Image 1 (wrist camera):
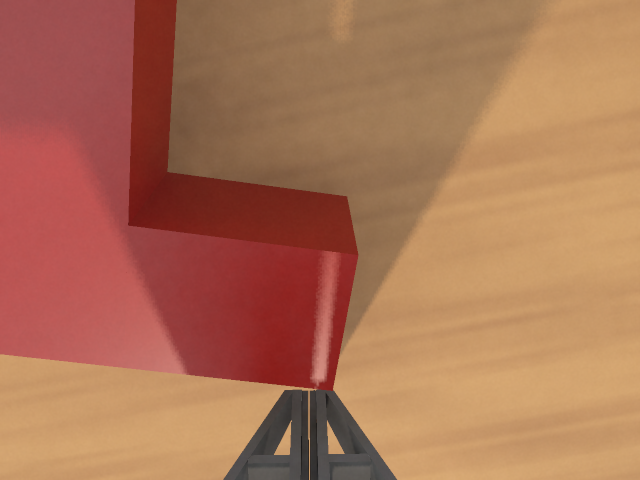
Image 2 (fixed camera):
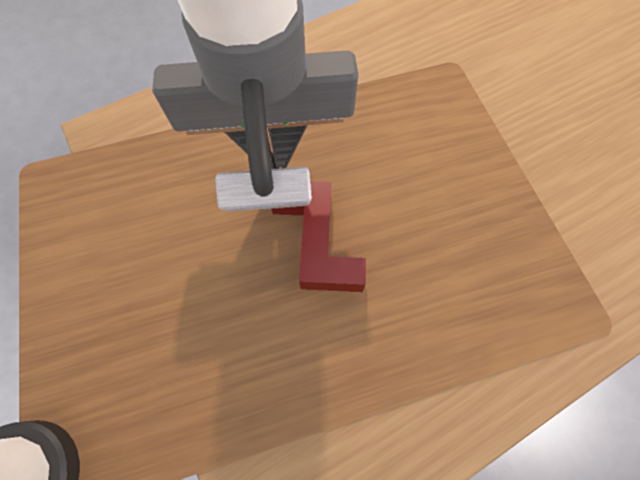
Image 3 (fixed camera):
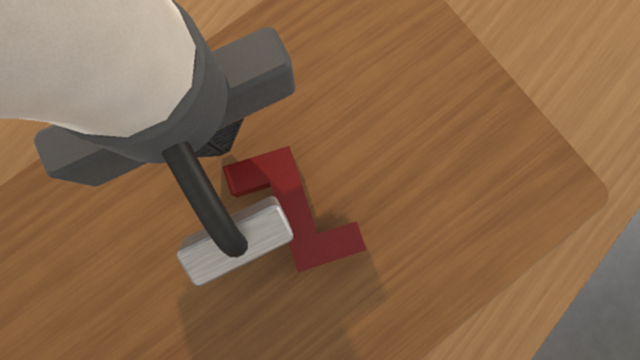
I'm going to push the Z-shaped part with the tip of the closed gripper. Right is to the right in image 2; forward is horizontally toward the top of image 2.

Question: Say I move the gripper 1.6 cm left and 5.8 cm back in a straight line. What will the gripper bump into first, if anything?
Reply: The Z-shaped part
